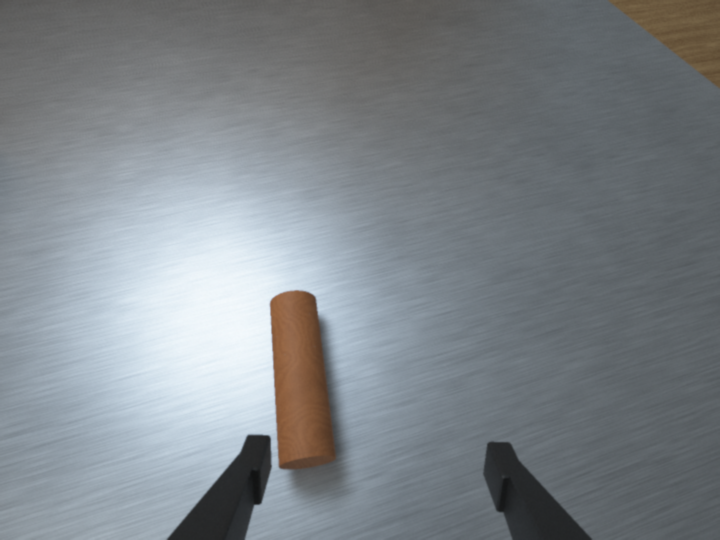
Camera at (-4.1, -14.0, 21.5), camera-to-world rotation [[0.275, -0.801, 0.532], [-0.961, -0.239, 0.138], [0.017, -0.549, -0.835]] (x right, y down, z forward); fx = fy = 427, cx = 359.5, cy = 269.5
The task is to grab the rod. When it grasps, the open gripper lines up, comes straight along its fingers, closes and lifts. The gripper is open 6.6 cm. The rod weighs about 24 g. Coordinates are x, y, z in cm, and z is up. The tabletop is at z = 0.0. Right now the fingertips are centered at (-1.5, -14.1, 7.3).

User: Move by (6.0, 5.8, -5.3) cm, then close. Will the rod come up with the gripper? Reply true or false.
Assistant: true

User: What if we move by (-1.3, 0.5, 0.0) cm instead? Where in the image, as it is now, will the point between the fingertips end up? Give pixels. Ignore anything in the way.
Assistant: (350, 496)

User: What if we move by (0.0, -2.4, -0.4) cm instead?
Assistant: (452, 480)
